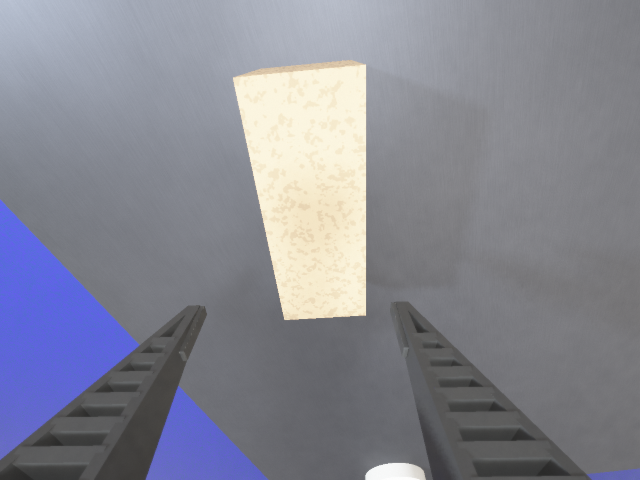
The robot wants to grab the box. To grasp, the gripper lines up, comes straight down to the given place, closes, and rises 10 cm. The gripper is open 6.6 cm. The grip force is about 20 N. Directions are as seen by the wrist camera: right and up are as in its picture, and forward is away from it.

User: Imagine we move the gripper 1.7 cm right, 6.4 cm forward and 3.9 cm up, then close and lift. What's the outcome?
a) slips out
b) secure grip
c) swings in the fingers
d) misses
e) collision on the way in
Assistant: e

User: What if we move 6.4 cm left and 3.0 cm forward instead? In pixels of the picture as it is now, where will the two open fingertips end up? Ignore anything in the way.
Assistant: (91, 294) and (234, 291)

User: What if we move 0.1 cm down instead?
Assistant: (206, 313) and (390, 310)

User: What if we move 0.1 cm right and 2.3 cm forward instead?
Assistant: (229, 297) and (380, 294)

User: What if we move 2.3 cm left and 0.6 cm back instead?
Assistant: (130, 313) and (325, 310)
